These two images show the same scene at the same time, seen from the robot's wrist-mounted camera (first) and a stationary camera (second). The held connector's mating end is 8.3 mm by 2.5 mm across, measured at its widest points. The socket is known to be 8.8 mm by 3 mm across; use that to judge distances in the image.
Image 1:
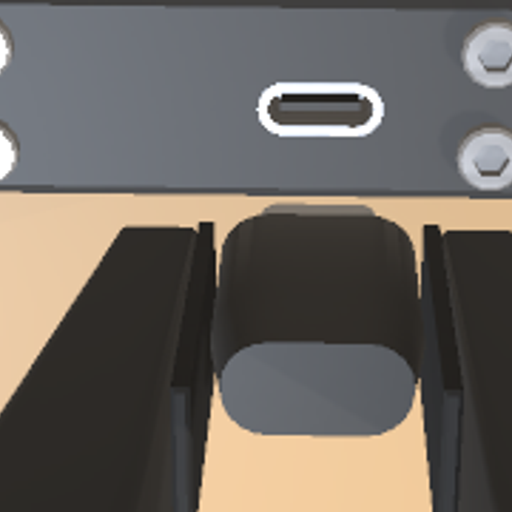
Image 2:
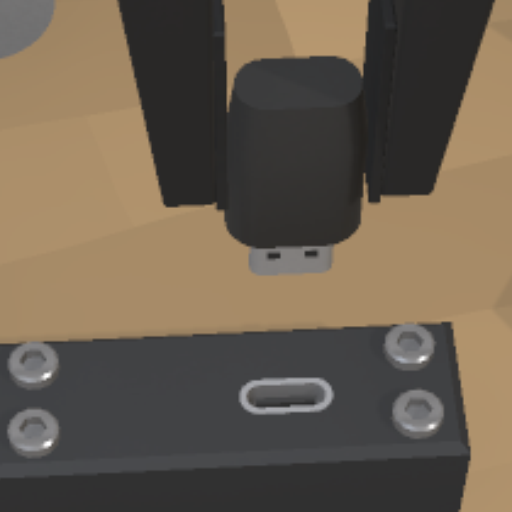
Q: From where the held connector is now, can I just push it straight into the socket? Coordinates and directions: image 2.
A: Yes. It's lined up and straight, so push it straight in.
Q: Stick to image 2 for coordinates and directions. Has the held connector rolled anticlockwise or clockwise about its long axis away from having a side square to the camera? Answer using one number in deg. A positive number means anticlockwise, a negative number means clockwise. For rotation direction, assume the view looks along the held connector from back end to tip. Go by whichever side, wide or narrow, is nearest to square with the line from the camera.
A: 6
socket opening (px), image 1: (320, 109)
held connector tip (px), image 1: (318, 219)
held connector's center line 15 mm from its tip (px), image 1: (317, 310)
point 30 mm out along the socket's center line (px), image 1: (318, 255)
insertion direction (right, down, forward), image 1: [0.01, -0.40, 0.92]
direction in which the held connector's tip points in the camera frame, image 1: [0.00, -0.40, 0.92]
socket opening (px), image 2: (286, 395)
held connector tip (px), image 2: (290, 265)
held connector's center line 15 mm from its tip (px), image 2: (294, 164)
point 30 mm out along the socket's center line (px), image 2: (292, 220)
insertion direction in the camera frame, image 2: [0.01, 0.51, 0.86]
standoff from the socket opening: 23.2 mm
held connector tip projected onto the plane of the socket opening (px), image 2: (285, 396)
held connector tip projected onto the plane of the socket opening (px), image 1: (319, 111)
